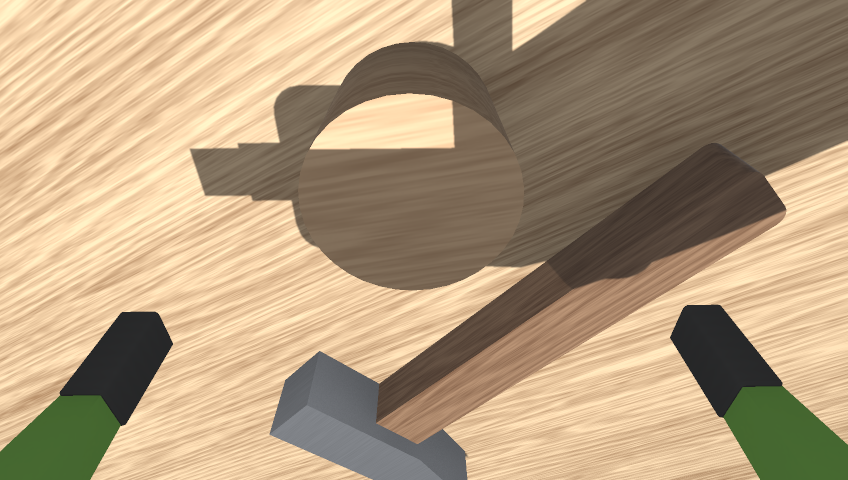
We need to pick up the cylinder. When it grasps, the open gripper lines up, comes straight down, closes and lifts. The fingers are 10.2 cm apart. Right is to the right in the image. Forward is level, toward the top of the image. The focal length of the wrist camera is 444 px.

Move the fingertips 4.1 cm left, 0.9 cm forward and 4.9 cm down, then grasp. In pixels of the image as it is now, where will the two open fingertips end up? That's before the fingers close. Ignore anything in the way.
(89, 177) and (455, 174)

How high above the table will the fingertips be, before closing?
3.5 cm

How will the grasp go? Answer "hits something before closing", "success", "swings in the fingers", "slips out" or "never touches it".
hits something before closing
